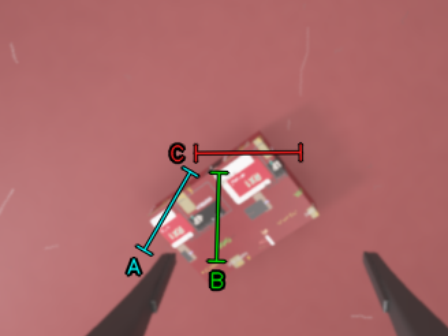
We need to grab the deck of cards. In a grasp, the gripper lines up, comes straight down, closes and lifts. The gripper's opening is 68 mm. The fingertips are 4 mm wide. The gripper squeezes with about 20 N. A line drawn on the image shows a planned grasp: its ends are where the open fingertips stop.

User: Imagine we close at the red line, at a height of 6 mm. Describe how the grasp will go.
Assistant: It slips out as the fingers close.
